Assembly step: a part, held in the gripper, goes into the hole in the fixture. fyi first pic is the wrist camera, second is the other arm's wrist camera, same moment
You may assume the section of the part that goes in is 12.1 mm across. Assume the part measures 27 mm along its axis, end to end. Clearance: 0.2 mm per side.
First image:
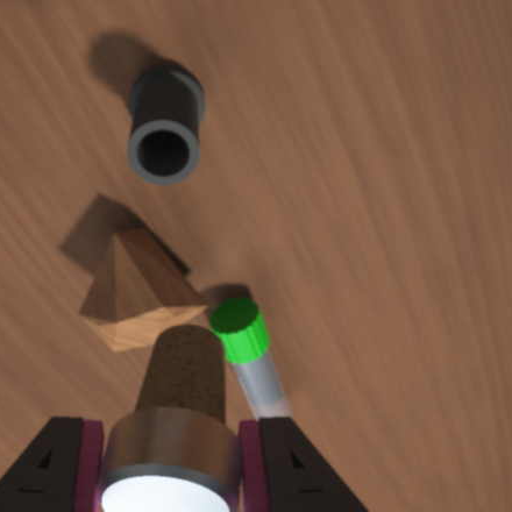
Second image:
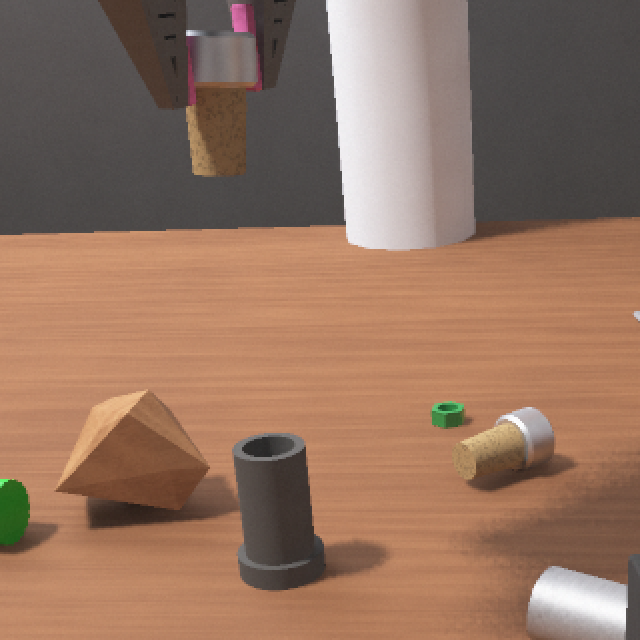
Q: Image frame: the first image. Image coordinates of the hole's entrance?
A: x=163, y=153
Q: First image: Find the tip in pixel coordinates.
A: x=189, y=350
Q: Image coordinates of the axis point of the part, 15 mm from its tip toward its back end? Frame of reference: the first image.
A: x=177, y=430
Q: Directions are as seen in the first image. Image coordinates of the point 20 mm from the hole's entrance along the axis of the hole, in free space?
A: x=159, y=198
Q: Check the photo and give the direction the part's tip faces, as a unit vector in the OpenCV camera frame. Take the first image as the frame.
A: [0.12, -0.48, 0.87]
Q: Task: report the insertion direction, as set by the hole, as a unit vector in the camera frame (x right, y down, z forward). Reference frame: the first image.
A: [0.02, -0.49, 0.87]
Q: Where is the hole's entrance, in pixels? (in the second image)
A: x=268, y=446
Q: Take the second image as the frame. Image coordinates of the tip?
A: x=219, y=174
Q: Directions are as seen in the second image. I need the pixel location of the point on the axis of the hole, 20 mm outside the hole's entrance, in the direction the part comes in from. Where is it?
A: x=259, y=364
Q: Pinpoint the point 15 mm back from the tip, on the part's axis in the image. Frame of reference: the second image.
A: x=215, y=97
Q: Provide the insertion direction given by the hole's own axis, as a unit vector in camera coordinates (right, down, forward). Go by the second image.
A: [0.04, 0.91, 0.42]
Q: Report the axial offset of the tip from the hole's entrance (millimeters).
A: 63.4
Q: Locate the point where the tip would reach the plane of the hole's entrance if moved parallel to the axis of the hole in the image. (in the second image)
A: x=253, y=455
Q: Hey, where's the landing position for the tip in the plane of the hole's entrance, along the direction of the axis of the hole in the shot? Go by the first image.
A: x=189, y=151
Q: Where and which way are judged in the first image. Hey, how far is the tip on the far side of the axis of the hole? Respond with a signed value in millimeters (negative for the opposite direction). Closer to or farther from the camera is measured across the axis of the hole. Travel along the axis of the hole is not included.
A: -0.7
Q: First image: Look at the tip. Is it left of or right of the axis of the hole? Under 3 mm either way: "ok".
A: right
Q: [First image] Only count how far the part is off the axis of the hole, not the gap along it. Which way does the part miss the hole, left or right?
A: right
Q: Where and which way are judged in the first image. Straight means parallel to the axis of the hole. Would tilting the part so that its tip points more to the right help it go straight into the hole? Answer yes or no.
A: no
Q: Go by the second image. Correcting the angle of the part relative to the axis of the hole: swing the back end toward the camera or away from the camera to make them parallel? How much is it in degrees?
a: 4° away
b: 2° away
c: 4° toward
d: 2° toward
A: c
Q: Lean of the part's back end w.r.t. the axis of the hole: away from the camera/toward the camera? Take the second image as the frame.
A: away
